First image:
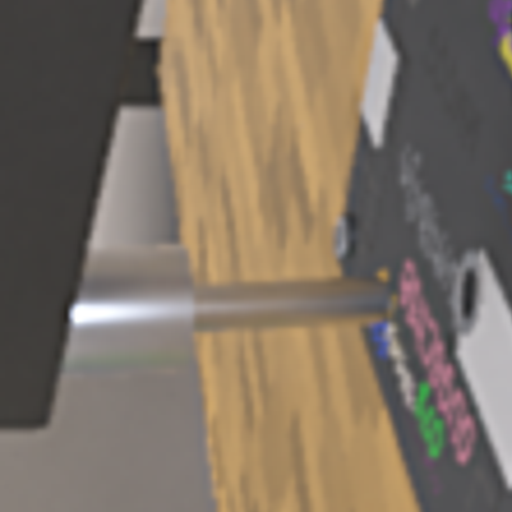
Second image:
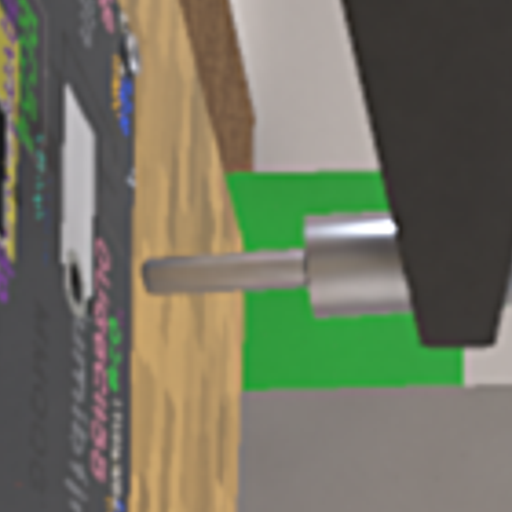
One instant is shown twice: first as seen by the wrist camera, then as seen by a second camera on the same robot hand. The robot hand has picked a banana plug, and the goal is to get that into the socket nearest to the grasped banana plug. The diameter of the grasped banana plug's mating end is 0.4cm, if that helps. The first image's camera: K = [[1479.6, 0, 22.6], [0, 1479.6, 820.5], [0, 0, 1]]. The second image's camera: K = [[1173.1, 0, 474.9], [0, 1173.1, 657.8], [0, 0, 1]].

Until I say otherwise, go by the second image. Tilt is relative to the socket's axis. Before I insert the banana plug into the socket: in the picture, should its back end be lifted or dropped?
Dropped
